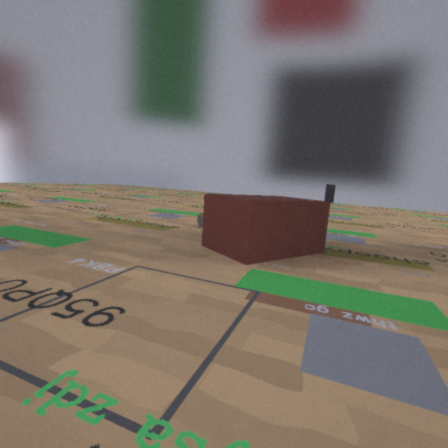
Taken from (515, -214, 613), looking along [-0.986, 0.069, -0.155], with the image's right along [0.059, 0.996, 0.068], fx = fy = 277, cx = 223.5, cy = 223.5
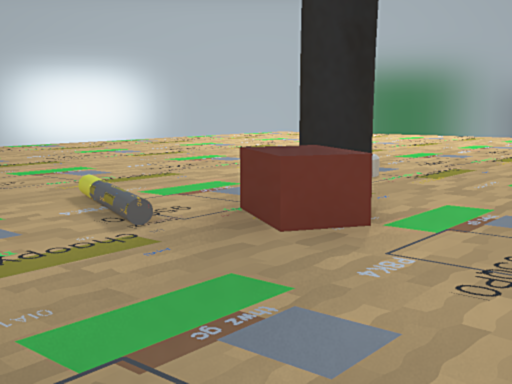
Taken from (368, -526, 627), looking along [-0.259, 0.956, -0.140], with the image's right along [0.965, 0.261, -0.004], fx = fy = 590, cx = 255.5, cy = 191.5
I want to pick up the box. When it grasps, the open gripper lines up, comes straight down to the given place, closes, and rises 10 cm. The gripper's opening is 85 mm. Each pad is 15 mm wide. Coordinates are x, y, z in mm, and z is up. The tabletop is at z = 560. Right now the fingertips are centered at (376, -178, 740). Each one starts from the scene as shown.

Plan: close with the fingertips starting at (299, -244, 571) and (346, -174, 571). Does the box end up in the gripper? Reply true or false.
false

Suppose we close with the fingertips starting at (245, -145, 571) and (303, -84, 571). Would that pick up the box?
No.

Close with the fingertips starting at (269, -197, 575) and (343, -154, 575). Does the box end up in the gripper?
Yes

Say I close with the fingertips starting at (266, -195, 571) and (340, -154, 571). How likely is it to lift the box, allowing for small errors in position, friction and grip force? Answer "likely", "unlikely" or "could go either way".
likely

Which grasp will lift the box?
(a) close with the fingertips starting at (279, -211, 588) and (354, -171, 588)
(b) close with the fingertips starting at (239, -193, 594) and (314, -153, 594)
(a)
